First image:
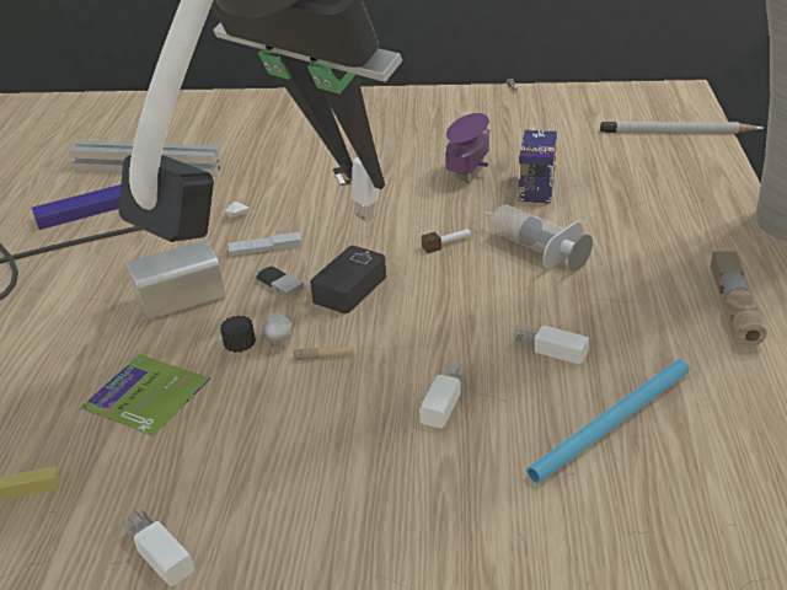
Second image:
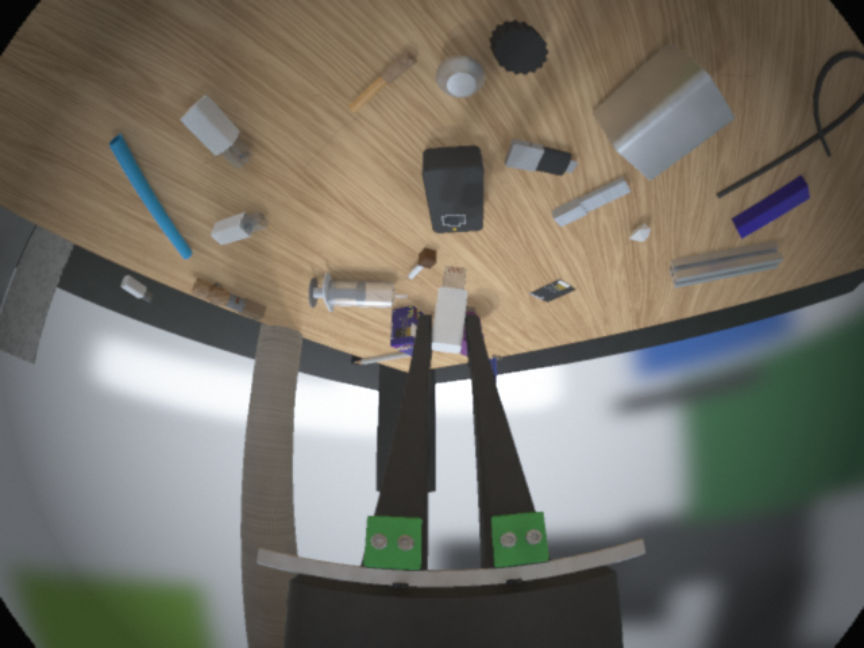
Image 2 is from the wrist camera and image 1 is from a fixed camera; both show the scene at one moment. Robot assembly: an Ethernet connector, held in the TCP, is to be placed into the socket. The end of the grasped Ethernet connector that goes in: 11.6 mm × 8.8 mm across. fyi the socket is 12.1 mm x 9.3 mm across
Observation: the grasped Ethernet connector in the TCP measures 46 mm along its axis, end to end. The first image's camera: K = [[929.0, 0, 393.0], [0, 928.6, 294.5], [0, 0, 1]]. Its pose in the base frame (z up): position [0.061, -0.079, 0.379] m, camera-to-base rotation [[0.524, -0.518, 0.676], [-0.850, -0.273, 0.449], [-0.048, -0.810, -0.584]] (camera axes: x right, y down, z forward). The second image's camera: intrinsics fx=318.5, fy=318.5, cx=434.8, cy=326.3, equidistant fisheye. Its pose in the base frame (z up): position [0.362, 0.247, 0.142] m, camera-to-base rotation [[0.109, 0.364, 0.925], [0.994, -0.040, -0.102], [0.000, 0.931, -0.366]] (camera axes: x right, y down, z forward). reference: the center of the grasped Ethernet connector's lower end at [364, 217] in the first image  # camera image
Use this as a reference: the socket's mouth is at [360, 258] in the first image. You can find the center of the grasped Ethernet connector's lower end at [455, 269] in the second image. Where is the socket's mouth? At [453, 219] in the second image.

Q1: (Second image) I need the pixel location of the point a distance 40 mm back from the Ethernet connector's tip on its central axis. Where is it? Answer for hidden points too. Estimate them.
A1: [447, 337]
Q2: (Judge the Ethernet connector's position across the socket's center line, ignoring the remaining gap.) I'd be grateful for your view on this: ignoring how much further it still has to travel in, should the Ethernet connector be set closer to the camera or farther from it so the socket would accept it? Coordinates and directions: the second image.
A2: closer
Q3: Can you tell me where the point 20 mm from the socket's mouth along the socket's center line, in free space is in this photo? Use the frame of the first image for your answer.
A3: [358, 234]
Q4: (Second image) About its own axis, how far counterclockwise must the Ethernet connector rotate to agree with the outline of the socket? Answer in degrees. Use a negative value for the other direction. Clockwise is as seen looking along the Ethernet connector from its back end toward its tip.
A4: 6
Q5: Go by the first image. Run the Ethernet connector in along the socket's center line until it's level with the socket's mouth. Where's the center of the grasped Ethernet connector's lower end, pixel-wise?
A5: [366, 253]
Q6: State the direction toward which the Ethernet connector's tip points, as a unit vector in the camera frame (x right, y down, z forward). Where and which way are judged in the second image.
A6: [0.13, -0.92, 0.36]
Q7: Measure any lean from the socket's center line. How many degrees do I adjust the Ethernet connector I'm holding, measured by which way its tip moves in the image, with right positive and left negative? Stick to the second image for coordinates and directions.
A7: -8°
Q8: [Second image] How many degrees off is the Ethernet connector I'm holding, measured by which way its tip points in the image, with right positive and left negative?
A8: 8°
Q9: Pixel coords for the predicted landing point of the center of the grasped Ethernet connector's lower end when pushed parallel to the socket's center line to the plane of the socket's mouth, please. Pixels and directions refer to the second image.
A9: [453, 227]
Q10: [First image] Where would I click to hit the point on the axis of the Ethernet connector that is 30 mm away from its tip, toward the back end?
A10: [365, 180]
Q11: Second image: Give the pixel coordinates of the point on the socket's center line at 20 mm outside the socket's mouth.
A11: [454, 247]
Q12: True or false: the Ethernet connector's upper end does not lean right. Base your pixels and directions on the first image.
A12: false
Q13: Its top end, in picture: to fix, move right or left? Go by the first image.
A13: left
